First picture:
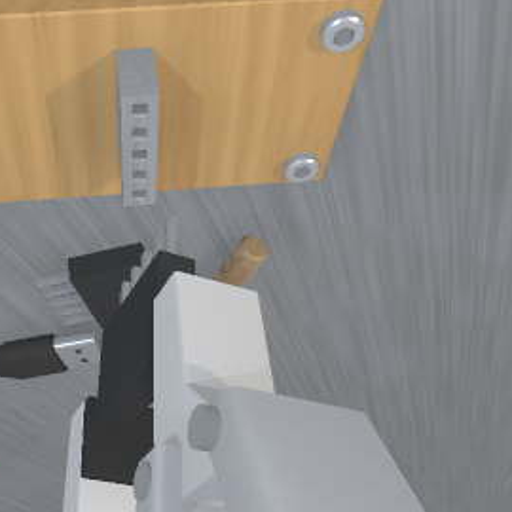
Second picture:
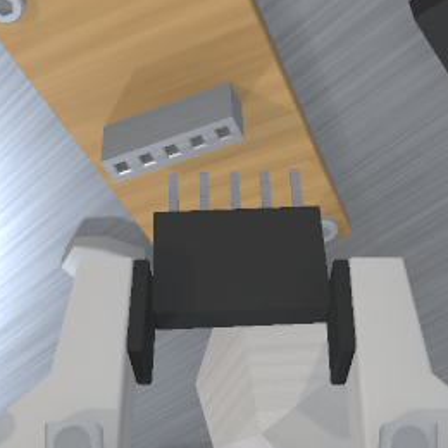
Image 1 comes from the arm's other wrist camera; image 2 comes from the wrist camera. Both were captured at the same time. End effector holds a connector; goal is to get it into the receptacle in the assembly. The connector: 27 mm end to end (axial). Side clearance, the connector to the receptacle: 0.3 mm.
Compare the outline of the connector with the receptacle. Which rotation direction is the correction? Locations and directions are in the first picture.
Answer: Counterclockwise
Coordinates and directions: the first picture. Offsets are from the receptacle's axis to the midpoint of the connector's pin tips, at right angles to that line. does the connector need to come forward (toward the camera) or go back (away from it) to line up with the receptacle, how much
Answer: forward, 12 mm
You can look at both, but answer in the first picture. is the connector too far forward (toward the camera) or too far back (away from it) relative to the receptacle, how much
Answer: too far back, 12 mm
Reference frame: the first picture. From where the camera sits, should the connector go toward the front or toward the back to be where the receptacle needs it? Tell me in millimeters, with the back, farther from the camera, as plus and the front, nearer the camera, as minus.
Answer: -12 mm
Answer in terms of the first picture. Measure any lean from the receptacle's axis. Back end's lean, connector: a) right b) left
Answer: b
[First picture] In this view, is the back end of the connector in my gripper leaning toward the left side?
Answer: Yes
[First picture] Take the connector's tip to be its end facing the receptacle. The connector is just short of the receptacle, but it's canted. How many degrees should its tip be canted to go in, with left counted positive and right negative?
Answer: +8°
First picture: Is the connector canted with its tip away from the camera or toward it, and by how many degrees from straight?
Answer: Tip away from the camera, 4°
